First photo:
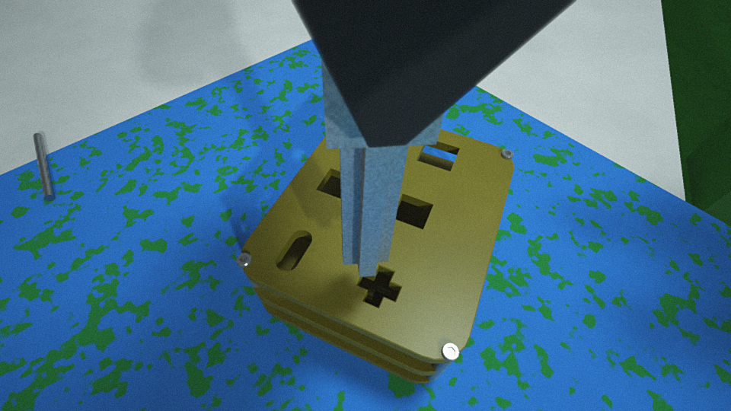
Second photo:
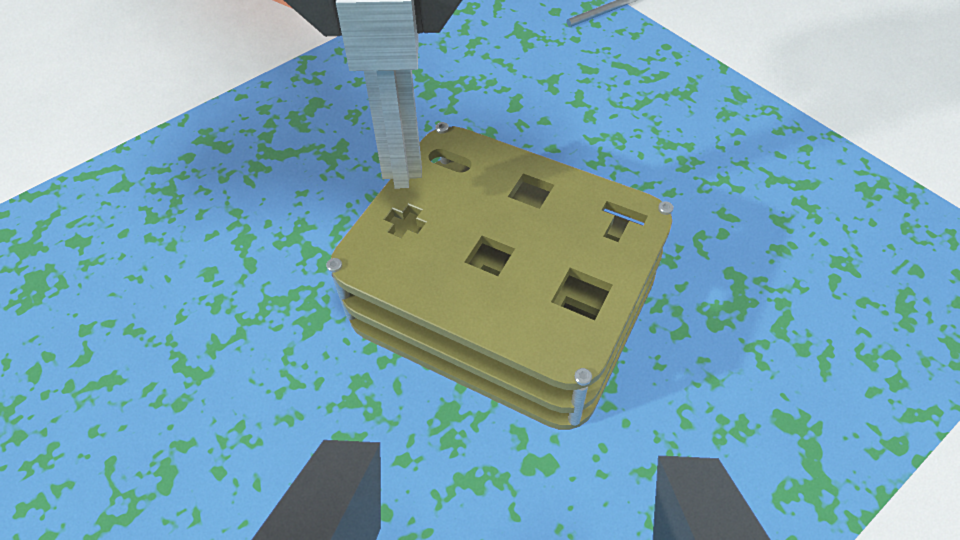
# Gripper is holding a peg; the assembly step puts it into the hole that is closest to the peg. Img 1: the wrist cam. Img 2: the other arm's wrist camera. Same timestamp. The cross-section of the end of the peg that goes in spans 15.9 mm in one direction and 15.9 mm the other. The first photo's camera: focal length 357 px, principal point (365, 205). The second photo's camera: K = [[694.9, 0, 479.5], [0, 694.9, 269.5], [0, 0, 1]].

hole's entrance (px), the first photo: (378, 285)
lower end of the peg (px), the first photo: (364, 256)
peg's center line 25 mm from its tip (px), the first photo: (367, 214)
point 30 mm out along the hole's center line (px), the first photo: (383, 248)
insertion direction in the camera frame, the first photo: [-0.02, 0.60, 0.80]
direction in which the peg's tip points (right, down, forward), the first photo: [-0.04, 0.62, 0.78]
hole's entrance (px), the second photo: (404, 220)
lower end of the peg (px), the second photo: (402, 173)
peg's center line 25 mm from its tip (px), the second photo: (396, 128)
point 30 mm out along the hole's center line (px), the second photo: (395, 172)
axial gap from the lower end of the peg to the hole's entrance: 2.30 cm
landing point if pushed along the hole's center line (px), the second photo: (408, 209)
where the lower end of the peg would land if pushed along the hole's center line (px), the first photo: (363, 283)
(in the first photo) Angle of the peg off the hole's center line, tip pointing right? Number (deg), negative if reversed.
-1
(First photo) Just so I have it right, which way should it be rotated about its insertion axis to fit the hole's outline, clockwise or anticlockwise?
Clockwise
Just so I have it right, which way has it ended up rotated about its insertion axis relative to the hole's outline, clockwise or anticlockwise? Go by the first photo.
Anticlockwise
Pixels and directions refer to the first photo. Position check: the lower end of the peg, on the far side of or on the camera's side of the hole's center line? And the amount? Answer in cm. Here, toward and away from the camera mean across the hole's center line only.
0.03 cm to the far side
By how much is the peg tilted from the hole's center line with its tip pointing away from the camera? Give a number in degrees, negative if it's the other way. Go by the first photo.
-2
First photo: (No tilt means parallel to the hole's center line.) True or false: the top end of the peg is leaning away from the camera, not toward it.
True
